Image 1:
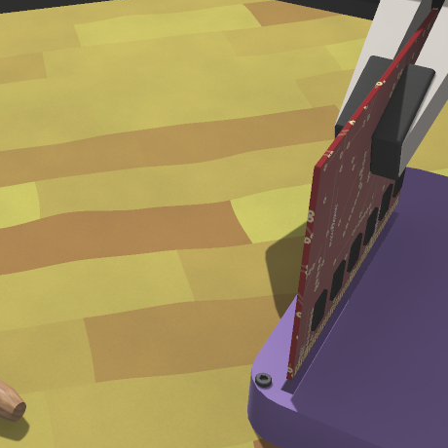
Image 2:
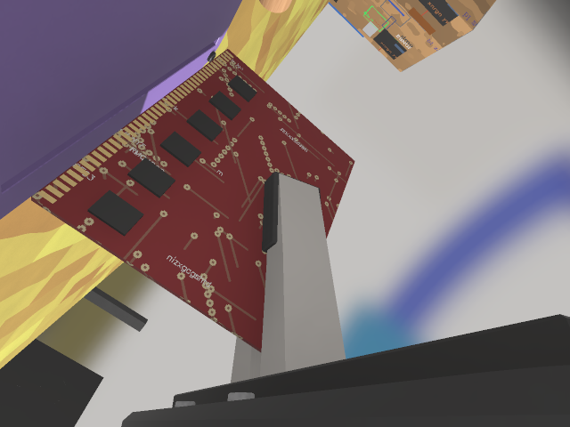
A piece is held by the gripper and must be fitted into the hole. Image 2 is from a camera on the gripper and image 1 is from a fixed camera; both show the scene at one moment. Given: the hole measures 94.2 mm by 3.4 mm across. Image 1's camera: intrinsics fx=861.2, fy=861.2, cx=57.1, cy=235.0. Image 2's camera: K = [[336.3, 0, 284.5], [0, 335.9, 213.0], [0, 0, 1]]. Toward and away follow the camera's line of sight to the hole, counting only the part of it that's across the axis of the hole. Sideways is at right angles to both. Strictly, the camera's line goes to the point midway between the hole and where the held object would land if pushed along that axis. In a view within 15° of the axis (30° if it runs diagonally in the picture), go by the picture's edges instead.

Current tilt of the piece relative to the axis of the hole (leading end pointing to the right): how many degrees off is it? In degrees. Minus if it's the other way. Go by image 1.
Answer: 0

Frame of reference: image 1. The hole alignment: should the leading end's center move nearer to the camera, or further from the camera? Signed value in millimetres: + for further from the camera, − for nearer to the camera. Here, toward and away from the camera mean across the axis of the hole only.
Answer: +0.8

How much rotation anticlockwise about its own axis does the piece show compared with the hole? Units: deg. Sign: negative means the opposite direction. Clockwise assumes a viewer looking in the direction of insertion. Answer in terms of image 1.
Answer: 0

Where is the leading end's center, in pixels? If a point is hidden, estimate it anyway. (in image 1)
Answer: (348, 281)

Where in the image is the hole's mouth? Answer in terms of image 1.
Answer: (346, 291)

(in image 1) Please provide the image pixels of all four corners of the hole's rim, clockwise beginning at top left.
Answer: (389, 210), (399, 213), (293, 392), (282, 387)

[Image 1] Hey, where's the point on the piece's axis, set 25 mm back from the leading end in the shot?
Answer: (359, 216)

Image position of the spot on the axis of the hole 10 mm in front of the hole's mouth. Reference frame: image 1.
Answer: (351, 267)

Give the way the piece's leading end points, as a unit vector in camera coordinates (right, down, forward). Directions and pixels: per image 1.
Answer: [0.08, 0.78, 0.62]

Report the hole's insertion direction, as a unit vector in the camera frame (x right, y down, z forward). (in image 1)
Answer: [0.07, 0.78, 0.62]

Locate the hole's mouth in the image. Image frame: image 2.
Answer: (142, 92)

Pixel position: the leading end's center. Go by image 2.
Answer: (157, 102)

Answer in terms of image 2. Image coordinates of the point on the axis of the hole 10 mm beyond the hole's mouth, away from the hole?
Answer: (170, 114)

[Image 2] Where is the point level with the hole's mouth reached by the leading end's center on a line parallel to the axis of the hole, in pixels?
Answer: (144, 91)

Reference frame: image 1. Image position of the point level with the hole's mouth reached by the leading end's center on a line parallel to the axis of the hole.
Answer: (345, 293)
